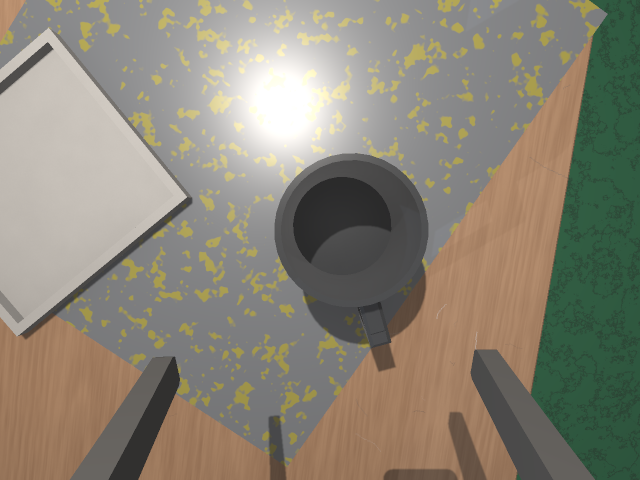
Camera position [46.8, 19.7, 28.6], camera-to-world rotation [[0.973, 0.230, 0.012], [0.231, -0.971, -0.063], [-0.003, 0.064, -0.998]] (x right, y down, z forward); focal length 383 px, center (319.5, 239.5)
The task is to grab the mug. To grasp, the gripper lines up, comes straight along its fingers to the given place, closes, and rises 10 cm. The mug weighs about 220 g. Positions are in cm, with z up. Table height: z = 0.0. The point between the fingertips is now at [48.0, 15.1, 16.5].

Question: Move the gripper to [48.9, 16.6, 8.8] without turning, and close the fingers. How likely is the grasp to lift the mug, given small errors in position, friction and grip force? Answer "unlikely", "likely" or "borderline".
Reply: unlikely
